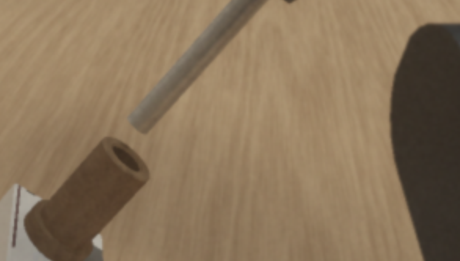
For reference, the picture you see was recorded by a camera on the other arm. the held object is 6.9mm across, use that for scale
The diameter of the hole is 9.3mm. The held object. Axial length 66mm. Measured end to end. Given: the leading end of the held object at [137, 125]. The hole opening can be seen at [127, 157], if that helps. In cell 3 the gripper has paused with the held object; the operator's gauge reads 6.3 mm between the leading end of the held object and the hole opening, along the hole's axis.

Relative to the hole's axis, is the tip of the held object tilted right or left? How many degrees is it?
0°
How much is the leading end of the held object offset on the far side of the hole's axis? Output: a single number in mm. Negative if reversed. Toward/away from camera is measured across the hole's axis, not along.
6.2
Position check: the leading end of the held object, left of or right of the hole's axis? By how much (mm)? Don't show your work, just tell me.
3.7 mm left
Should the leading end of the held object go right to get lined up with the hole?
yes
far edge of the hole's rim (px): [131, 153]
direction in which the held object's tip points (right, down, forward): [-0.63, 0.72, 0.29]
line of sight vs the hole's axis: 70°
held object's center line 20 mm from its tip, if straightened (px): [187, 69]
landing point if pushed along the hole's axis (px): [122, 142]
